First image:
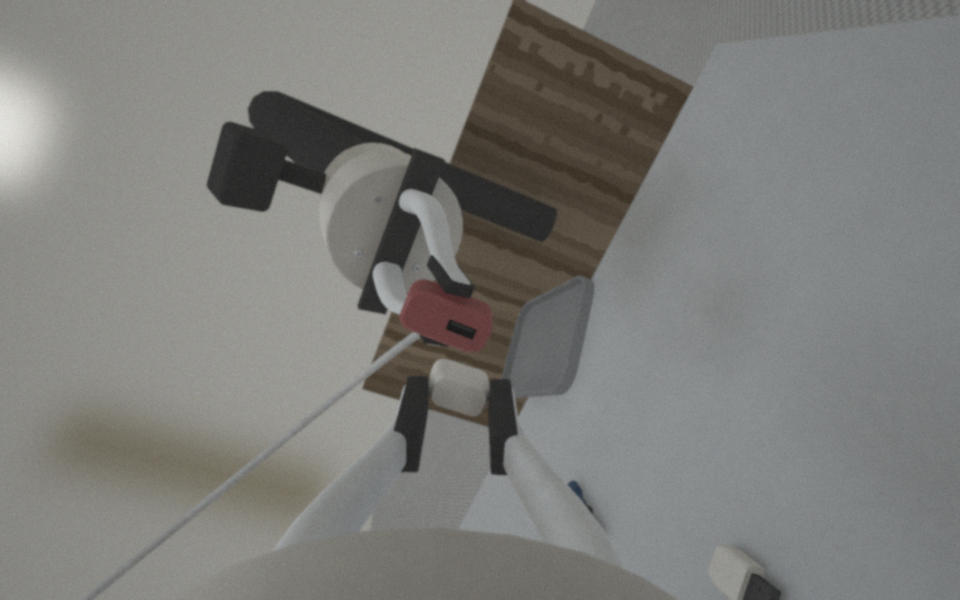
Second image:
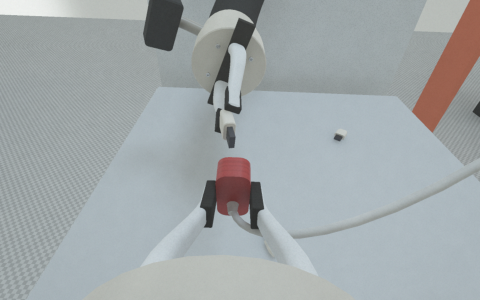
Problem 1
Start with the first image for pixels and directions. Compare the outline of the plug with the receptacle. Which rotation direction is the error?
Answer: Counterclockwise
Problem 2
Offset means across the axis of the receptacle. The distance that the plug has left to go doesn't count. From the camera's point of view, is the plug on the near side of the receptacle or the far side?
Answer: The near side.
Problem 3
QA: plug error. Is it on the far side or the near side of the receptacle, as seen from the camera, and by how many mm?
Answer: Near side, 2.3 mm
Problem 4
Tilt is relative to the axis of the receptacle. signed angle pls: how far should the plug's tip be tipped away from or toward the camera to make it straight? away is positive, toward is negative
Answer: -14°
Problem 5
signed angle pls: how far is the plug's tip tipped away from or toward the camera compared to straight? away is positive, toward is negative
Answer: +14°
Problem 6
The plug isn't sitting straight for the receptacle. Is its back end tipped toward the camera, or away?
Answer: Toward
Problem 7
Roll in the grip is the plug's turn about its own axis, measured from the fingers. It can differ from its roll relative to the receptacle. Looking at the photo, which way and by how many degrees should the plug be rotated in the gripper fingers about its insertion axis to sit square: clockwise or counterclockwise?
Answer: counterclockwise, 17°
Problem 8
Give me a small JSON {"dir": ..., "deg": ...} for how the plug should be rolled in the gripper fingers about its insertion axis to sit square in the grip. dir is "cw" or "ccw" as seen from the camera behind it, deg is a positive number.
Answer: {"dir": "ccw", "deg": 17}
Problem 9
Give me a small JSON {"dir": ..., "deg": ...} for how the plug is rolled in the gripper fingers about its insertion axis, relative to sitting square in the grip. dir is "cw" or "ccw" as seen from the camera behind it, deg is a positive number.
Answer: {"dir": "cw", "deg": 17}
